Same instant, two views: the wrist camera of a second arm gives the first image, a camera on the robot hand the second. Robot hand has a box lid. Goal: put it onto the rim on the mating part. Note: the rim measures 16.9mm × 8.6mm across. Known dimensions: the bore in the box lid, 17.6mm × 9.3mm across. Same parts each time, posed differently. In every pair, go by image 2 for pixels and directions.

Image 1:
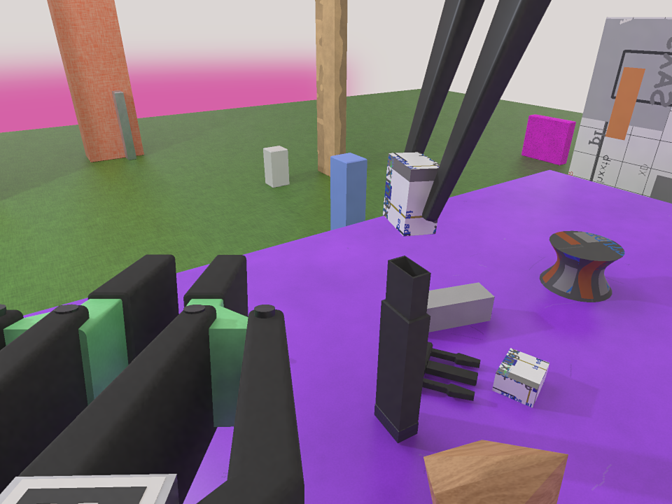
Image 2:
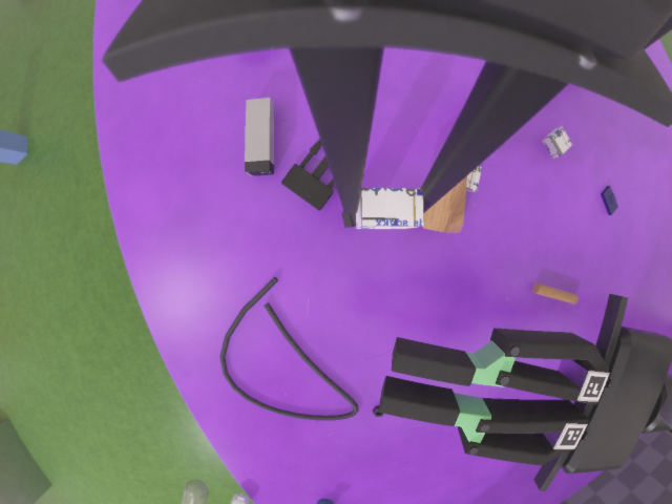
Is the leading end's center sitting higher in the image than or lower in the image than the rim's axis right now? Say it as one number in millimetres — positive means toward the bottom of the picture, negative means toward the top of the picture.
+2.4
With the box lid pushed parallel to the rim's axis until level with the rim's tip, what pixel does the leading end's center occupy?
[374, 215]
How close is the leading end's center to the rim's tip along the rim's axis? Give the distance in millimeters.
19.1 mm

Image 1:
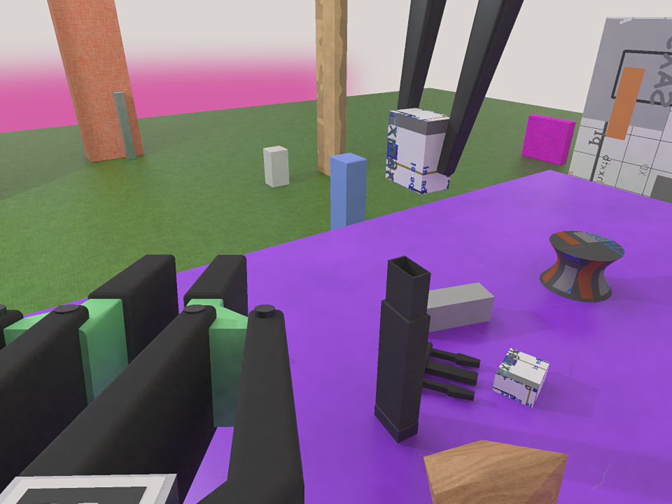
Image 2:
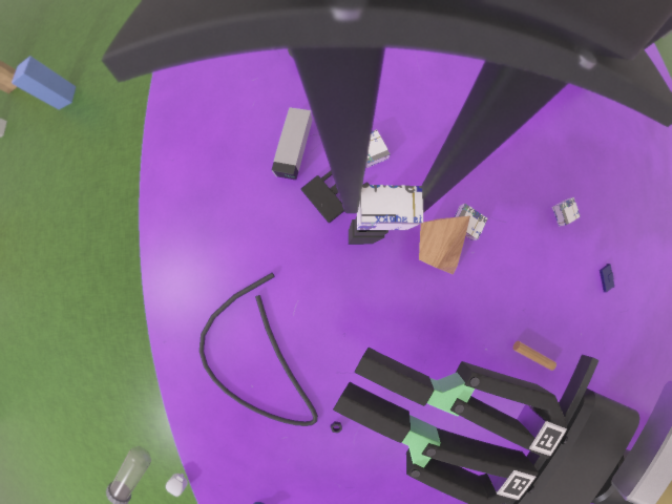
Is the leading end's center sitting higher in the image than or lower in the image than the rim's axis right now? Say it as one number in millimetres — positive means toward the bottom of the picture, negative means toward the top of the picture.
0.0
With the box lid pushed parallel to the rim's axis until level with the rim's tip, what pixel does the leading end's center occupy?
[372, 224]
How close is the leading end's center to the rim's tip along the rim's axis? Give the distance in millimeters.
34.6 mm

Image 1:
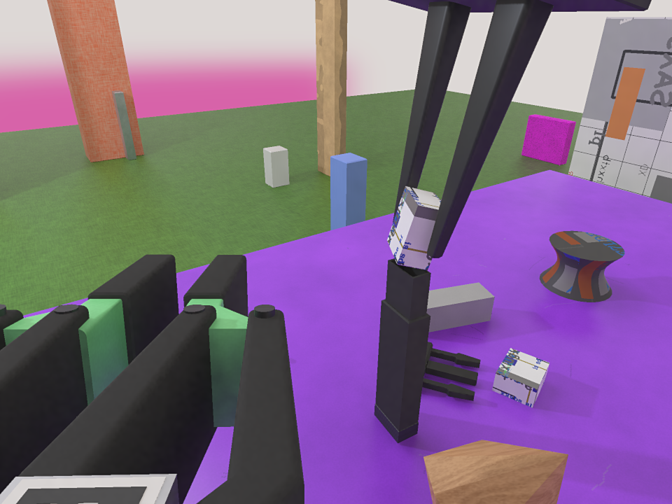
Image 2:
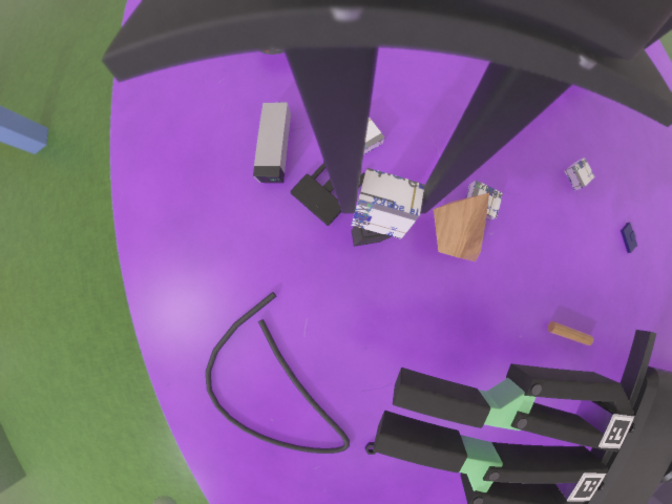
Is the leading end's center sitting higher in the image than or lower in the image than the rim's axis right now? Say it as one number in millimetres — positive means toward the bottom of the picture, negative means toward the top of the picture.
-0.1
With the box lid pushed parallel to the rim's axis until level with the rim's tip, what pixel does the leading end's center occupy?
[378, 219]
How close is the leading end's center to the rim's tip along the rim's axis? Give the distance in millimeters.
3.6 mm

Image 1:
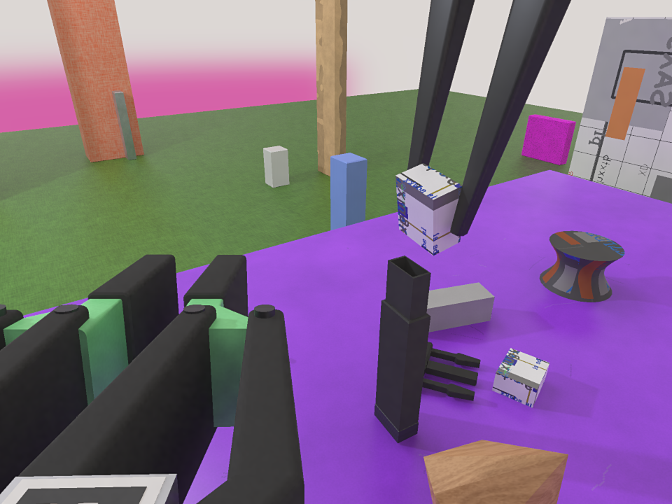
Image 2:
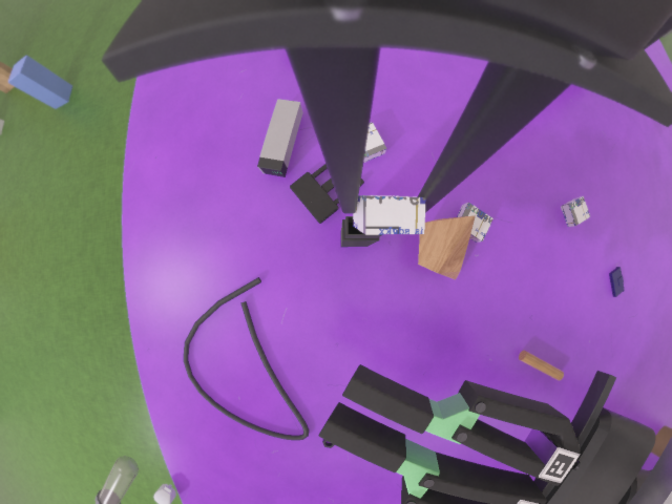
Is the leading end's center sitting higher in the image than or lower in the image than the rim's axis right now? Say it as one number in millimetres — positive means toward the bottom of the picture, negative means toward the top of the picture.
-4.6
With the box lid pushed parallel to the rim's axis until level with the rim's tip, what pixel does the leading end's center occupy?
[374, 215]
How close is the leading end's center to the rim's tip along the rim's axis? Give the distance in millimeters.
14.3 mm
